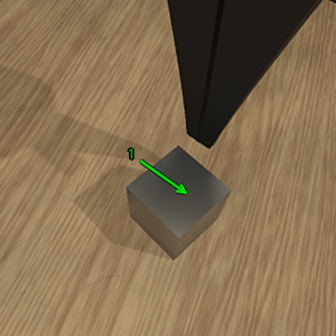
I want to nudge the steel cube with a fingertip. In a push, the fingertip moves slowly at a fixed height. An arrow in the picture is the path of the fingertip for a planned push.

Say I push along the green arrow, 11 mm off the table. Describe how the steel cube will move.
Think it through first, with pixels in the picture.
The push goes from [141, 161] to [185, 192].
In the picture, it goes mostly right.
The center of mass is at [176, 204]. Projected to the push's height, it's at [175, 209].
The push's line passes above the center of mass.
Pushing right, above the center of mass, turns it clockwise.
Answer: It slides, and turns clockwise by about 40° (seen from above).
